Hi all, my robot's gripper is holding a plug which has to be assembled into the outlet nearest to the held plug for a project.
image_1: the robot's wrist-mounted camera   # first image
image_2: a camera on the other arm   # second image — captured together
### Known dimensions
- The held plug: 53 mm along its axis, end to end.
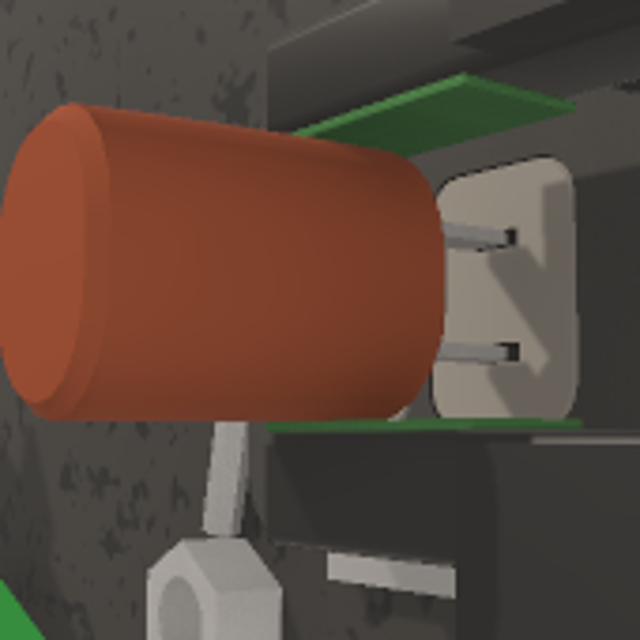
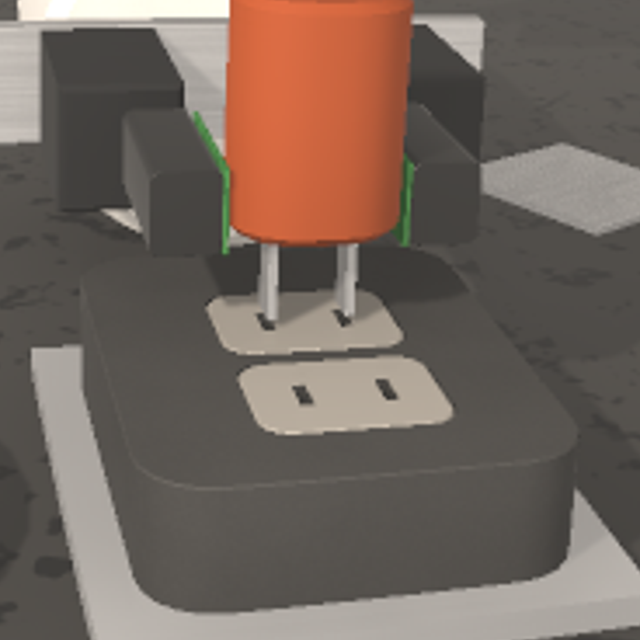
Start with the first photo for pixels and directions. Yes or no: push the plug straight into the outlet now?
Yes. It's lined up and straight, so slide it straight in.
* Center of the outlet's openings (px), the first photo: (497, 296)
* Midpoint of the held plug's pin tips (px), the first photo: (489, 297)
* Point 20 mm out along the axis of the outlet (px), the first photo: (353, 281)
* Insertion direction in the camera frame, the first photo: [0.83, -0.01, 0.56]
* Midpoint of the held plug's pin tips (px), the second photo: (306, 312)
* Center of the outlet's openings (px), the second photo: (304, 319)
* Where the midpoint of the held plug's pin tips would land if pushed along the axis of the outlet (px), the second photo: (306, 319)
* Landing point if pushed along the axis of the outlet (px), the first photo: (497, 298)
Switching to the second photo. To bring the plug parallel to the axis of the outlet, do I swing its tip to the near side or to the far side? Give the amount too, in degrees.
0°
